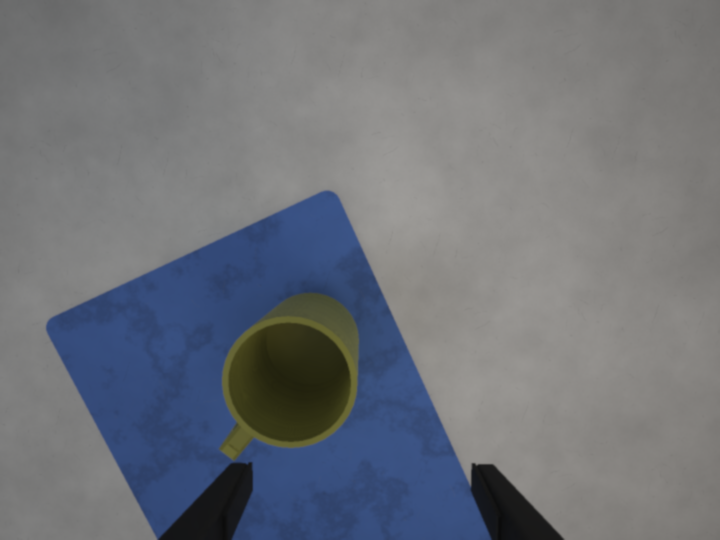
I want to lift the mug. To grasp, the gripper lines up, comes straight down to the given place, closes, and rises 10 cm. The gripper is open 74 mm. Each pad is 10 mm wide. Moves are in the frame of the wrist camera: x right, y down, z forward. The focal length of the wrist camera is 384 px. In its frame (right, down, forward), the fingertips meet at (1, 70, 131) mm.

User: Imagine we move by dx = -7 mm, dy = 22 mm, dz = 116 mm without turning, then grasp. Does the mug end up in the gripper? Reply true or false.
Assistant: false

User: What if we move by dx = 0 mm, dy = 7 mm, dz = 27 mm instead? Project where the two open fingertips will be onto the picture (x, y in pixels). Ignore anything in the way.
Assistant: (271, 457) and (451, 458)

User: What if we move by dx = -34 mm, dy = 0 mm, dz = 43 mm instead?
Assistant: (205, 424) and (368, 425)
